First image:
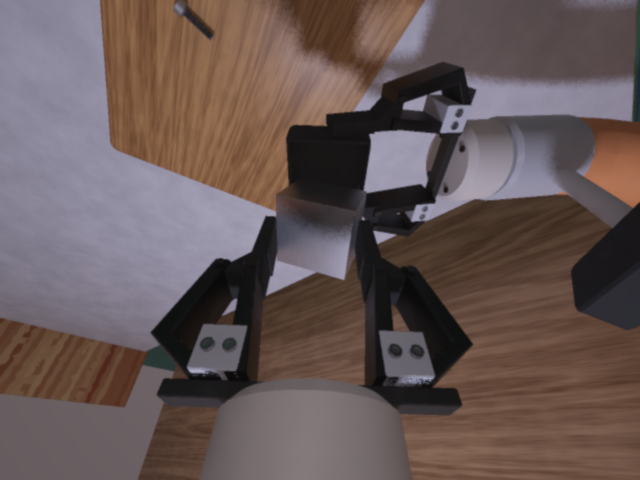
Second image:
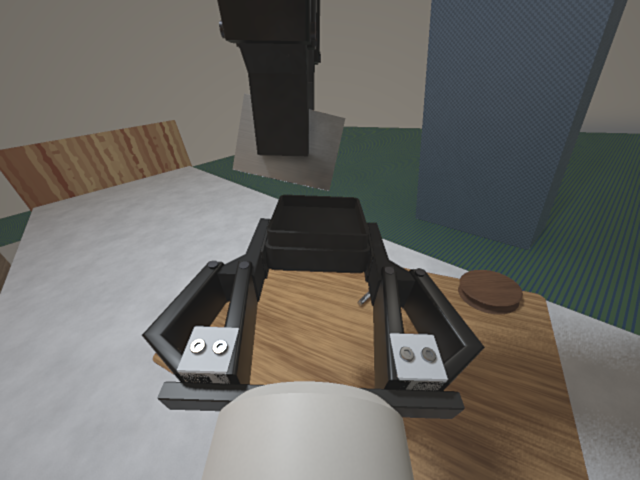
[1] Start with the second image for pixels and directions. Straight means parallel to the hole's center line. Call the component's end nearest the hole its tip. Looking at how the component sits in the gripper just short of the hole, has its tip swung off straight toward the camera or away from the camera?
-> Its tip has swung 19° toward the camera.
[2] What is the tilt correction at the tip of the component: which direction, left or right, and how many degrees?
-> Right, 11°
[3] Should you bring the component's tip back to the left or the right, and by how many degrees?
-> The right, 11°
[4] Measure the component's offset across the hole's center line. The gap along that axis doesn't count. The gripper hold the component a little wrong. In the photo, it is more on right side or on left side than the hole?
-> Left side
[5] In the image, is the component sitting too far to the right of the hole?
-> No
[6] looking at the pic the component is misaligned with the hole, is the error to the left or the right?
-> to the left
